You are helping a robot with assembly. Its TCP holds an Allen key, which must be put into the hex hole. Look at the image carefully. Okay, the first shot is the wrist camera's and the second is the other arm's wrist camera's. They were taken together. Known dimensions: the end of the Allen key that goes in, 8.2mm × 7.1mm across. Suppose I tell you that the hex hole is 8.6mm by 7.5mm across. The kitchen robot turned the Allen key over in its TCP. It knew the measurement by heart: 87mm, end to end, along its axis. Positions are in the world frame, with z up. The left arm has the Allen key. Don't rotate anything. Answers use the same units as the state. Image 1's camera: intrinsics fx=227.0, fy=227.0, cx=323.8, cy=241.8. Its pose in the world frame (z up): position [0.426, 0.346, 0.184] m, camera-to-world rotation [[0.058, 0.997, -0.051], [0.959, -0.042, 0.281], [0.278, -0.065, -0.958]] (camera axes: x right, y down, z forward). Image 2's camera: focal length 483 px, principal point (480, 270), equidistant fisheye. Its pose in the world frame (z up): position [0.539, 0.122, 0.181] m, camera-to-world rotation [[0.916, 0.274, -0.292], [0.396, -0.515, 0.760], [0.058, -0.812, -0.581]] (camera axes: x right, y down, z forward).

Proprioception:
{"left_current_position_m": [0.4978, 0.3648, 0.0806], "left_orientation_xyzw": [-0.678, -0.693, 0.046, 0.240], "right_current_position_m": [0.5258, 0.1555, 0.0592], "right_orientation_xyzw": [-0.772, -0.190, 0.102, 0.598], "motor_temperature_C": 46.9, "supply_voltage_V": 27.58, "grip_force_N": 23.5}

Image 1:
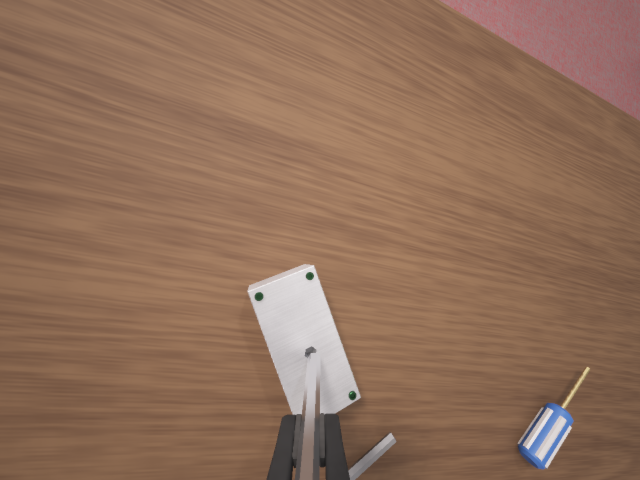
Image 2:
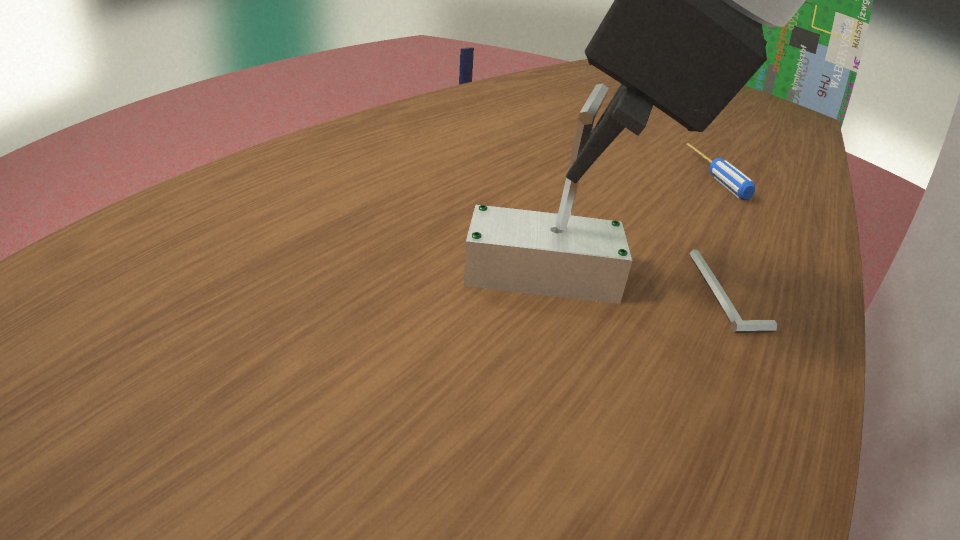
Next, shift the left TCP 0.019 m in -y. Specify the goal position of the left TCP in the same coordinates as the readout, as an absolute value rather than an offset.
[0.4978, 0.3458, 0.0806]

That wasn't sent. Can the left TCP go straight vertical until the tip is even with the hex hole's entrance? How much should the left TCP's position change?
[0.0000, 0.0000, -0.0026]
